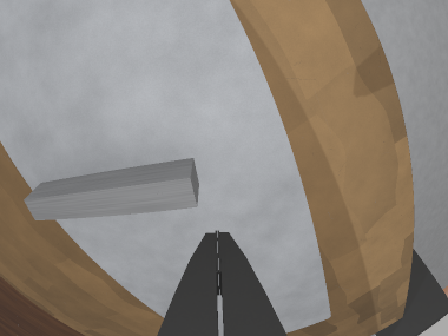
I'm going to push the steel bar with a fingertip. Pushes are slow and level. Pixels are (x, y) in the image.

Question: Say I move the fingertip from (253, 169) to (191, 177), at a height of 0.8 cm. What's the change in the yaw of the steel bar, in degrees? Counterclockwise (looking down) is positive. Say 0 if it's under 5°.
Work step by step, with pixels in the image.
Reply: In the image, it goes mostly left.
The center of mass is at (100, 193). Projected to the push's height, it's at (103, 189).
The push's line passes through the center of mass.
Pushing left, through the center of mass, slides it with almost no turn.
Answer: 0
